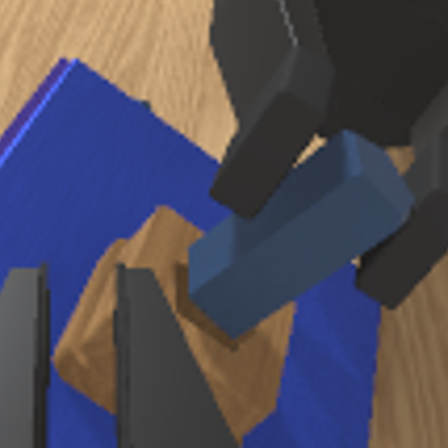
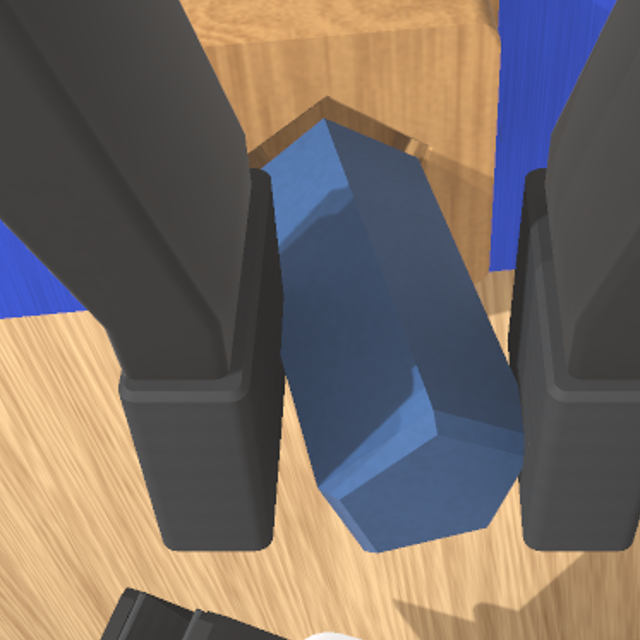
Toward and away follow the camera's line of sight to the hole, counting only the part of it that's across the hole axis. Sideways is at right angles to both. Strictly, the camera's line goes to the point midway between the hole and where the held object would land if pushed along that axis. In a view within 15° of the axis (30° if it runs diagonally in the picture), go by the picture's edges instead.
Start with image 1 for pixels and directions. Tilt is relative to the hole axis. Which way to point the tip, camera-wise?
Away from the camera.

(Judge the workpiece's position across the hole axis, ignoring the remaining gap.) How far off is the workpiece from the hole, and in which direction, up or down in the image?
1.0 mm up

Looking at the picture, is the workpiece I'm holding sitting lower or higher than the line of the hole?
higher

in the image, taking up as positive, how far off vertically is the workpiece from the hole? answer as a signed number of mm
+1.0 mm

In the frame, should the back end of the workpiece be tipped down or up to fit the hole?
up

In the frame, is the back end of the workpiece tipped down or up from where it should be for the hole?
down

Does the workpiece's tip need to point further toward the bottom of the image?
Yes
